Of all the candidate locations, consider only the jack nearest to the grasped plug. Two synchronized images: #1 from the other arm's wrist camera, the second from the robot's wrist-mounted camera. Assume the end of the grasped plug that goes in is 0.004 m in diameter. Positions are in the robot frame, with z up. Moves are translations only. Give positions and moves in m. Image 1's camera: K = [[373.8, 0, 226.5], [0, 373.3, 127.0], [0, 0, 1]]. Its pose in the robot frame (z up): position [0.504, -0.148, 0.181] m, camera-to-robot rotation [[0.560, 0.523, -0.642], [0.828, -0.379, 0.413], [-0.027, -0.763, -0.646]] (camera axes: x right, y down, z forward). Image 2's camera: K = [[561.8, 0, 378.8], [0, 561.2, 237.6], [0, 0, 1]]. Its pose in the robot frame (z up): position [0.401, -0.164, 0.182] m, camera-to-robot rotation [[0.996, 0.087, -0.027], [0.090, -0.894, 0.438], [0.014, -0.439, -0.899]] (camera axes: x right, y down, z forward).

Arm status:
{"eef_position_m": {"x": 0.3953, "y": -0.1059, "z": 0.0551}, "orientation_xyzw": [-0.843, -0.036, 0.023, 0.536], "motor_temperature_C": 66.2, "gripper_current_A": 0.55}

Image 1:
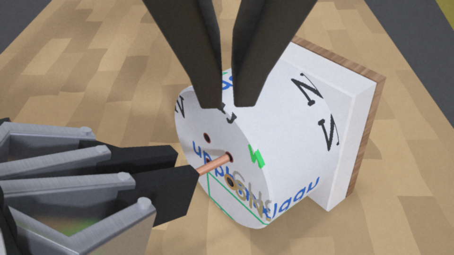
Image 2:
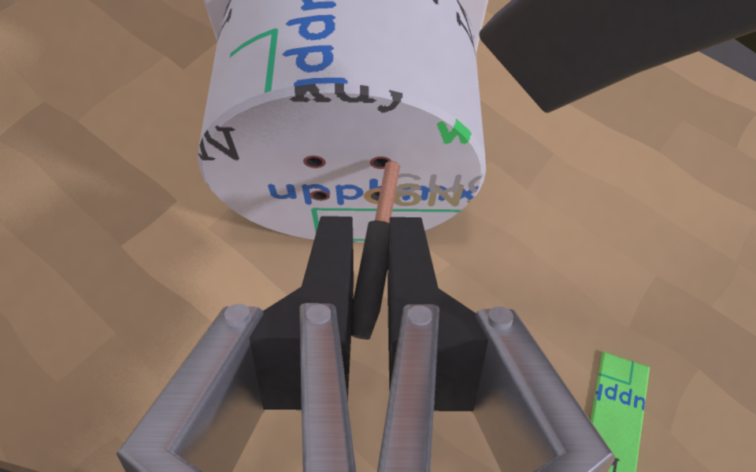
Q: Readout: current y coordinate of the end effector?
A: -0.1059
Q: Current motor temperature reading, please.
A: 66.2 C
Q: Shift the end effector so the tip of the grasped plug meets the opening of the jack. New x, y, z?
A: {"x": 0.3919, "y": -0.1031, "z": 0.0508}
